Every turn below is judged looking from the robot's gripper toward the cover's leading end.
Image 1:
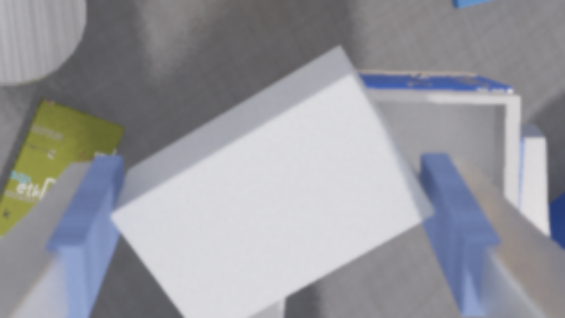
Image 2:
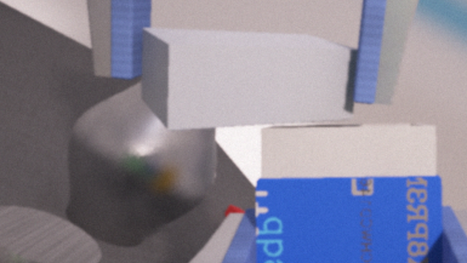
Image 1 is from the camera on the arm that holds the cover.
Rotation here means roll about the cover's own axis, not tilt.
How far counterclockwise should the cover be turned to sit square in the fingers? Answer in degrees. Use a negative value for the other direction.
-31
